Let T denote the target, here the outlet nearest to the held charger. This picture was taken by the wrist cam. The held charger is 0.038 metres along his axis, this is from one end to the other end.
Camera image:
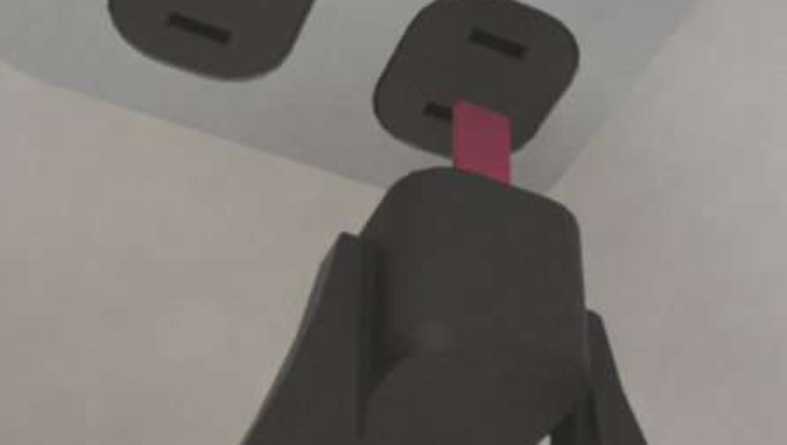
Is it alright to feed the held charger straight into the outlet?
Not yet. Shift the held charger 0.21 cm to the right and 0.05 cm toward the viewer. Then push it straight in.
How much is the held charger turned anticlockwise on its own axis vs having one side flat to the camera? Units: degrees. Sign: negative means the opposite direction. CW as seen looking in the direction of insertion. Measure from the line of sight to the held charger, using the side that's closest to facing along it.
-26
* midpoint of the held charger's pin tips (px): (456, 146)
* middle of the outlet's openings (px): (474, 83)
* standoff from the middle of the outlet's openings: 1.02 cm
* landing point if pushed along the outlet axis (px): (456, 86)
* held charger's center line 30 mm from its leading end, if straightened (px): (453, 360)
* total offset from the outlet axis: 0.22 cm
